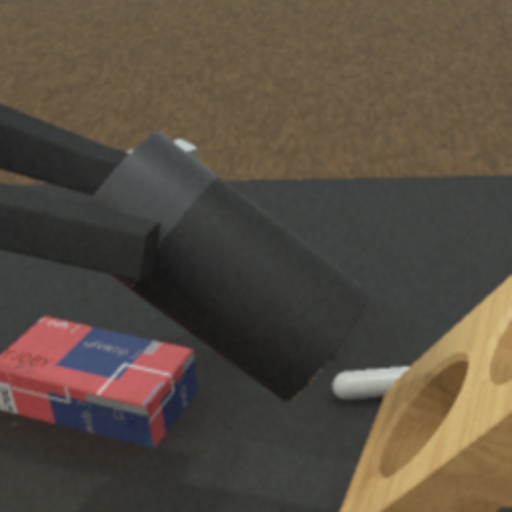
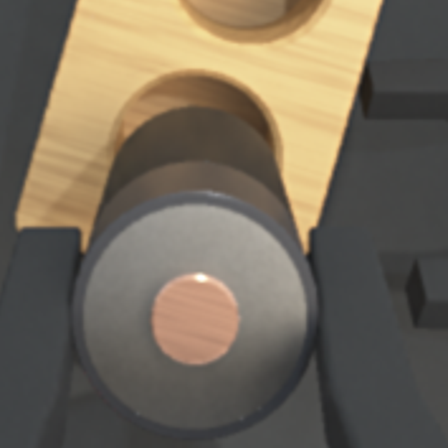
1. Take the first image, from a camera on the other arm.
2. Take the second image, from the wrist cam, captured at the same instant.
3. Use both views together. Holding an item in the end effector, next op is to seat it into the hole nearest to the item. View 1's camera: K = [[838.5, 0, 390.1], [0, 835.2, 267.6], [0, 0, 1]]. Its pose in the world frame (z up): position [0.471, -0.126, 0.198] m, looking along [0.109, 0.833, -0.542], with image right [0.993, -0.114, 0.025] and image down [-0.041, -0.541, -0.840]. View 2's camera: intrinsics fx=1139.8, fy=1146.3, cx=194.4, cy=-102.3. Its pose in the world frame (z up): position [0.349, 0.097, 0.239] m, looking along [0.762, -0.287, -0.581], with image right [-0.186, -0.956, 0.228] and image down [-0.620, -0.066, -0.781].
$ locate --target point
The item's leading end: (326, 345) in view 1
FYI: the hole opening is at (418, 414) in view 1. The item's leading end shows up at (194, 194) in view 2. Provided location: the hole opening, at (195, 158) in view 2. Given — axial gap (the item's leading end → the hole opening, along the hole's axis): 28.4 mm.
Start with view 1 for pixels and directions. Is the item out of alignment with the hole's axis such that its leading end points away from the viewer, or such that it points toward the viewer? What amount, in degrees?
0°
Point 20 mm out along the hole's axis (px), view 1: (354, 366)
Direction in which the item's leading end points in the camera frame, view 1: [0.78, 0.61, 0.16]
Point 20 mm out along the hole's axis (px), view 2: (195, 182)
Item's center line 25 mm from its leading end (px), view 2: (194, 235)
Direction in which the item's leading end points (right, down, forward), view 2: [0.00, -0.01, 1.00]
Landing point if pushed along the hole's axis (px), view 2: (194, 158)
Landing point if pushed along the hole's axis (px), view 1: (418, 414)
